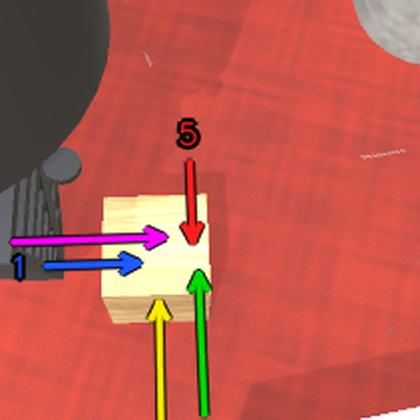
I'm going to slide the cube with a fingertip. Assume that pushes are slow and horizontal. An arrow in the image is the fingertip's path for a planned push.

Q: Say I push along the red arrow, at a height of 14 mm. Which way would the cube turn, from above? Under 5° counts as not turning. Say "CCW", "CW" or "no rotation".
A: CW
